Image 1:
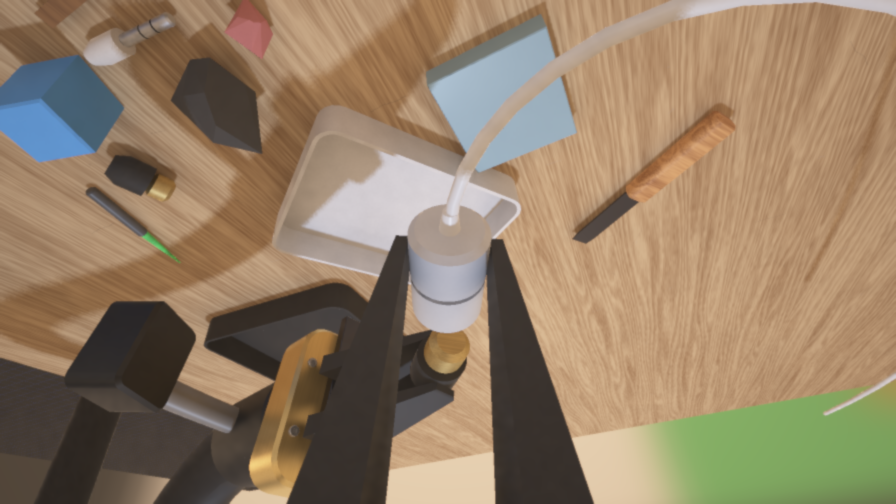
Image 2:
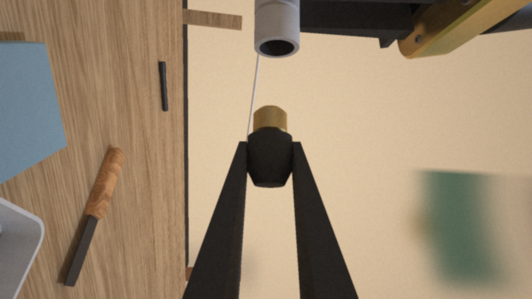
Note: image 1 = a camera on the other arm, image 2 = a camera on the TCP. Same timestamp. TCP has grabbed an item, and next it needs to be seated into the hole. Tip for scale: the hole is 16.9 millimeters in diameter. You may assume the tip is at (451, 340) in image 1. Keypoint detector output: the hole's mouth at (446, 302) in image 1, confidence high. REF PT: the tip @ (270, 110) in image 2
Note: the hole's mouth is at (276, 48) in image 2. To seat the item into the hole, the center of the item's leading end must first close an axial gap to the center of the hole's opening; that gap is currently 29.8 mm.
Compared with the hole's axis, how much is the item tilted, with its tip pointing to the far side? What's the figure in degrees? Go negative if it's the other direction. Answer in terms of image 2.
+13

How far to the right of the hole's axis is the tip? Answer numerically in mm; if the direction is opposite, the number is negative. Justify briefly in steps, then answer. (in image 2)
Tip at (270, 110), hole at (276, 48)
Gap along the axis ≈ 29.8 mm
Pushed straight in, it lands at (270, 50)
Its miss has a component of 6.2 px left
Scale that way ≈ 2.07 px/mm
Offset = 6.2 / 2.07 = 3.0 mm
Answer: -3.0

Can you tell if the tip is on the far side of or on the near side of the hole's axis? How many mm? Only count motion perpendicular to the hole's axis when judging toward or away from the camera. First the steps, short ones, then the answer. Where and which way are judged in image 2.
Image 2: tip at (270, 110), hole at (276, 48)
Image 1: tip at (451, 340), hole at (446, 302)
Let g be the gap along the axis, d the offset away from image 2's camera, and s the offset to the right in image 2
s ≈ -3.0 mm
In image 2 it looks 27.7 mm out along the axis: 0.9 g + 0.44 d + 0.01 s = 27.7
In image 1 it looks 2.2 mm across the axis (right is positive): 1.0 d - 0.03 s = 2.2
Solving: g = 29.8 mm, d = 2.1 mm
Answer: 2.1 mm to the far side
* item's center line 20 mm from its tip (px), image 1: (438, 362)
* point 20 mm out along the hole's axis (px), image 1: (445, 334)
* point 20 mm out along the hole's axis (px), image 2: (276, 89)
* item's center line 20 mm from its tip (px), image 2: (269, 150)
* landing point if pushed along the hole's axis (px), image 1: (454, 295)

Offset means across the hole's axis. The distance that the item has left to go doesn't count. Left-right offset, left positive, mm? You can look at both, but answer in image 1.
-2.2 mm

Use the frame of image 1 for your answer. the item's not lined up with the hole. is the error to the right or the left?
to the right
